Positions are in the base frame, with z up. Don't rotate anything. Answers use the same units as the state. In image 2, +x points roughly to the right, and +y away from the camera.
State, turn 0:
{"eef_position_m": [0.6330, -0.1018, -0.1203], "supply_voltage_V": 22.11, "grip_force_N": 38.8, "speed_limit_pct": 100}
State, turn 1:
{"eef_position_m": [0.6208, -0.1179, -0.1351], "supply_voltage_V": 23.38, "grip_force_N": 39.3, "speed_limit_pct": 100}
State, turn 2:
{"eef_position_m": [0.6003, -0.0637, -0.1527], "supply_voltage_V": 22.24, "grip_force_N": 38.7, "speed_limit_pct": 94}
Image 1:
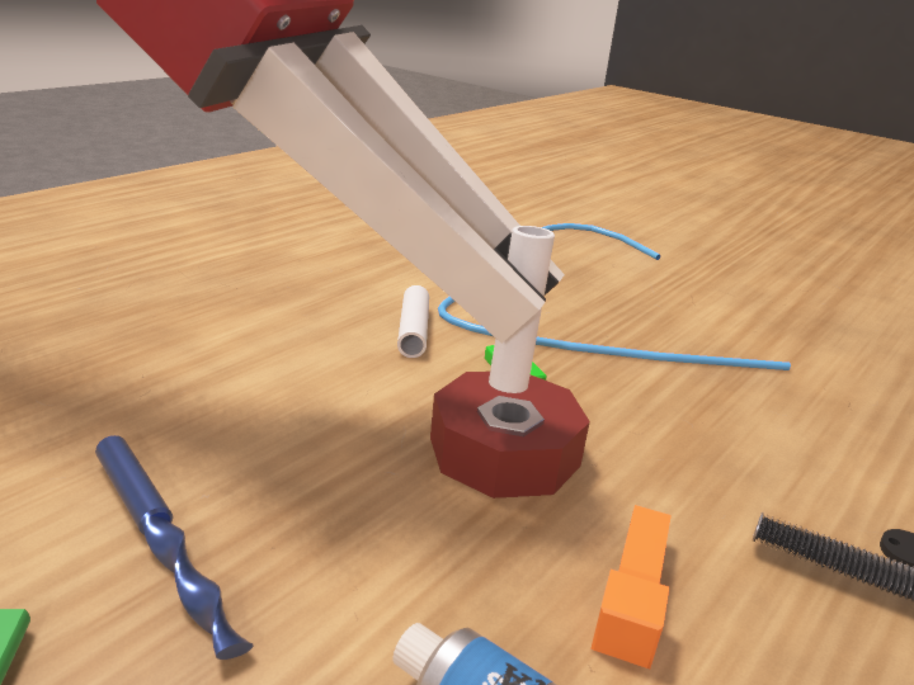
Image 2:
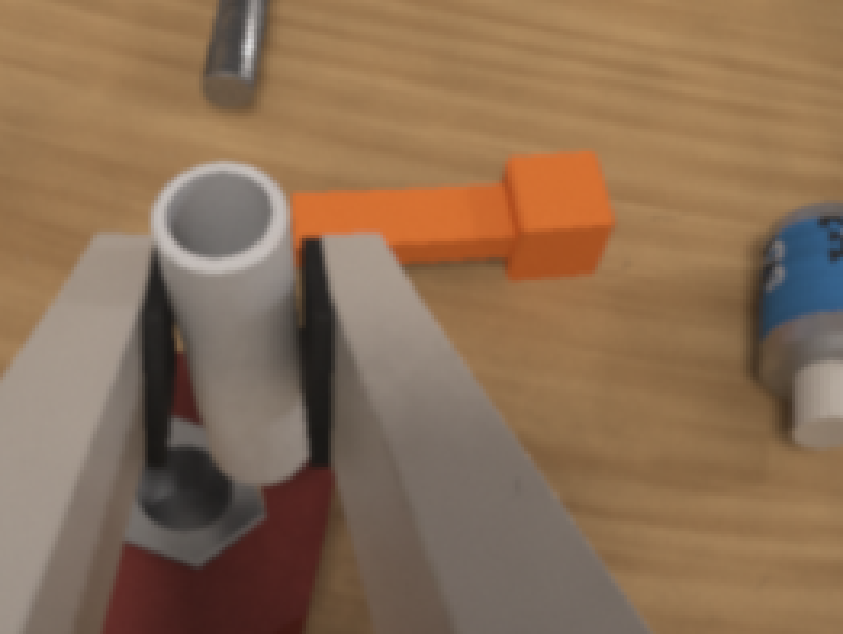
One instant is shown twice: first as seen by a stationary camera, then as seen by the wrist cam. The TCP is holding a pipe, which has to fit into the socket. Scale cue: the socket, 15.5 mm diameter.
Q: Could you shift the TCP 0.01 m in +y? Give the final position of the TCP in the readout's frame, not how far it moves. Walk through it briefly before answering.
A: Now at [0.6003, -0.0637, -0.1527]
Move by [0.0000, 0.0100, 0.0000]
x: 0.6003 + 0.0000 = 0.6003
y: -0.0637 + 0.0100 = -0.0537
z: -0.1527 + 0.0000 = -0.1527
Answer: [0.6003, -0.0537, -0.1527]
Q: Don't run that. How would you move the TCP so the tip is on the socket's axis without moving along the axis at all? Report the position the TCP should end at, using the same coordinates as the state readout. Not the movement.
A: [0.5888, -0.0618, -0.1527]
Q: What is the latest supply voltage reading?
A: 22.24 V
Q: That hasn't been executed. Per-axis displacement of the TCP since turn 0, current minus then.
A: [-0.0327, 0.0381, -0.0324]
